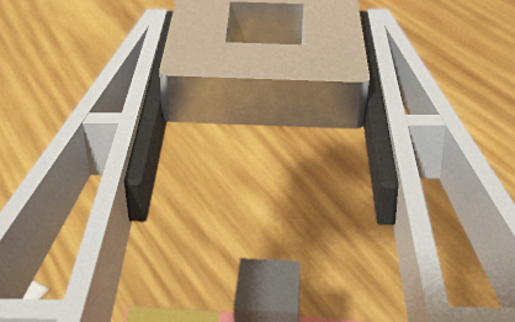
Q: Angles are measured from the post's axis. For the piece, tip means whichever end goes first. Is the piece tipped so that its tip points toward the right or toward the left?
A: Its tip points toward the left.
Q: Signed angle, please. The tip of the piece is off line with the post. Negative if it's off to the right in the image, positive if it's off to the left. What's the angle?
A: 2°
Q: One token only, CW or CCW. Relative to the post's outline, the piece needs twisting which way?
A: CW
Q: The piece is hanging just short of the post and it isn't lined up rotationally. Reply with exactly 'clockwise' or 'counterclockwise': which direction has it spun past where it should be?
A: counterclockwise
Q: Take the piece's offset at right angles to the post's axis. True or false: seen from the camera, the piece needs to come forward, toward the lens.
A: True
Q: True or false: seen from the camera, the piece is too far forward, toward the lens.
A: False
